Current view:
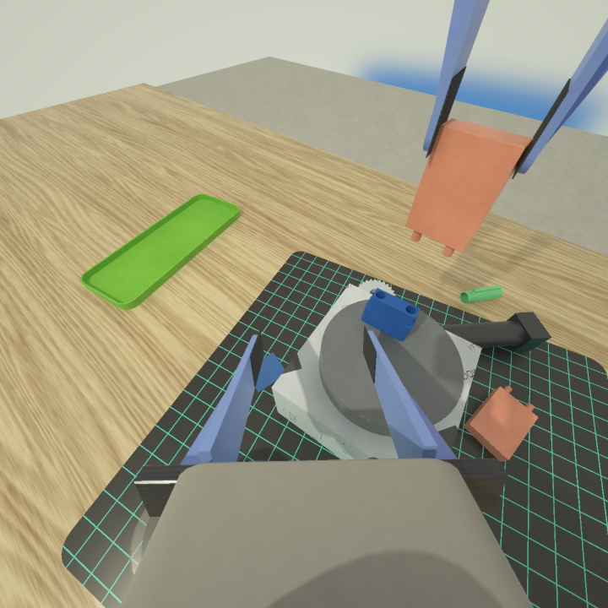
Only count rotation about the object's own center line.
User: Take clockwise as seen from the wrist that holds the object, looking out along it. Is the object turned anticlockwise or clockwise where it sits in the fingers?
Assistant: Clockwise
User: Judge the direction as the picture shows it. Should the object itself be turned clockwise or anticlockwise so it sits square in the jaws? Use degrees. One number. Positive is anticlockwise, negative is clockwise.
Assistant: 9
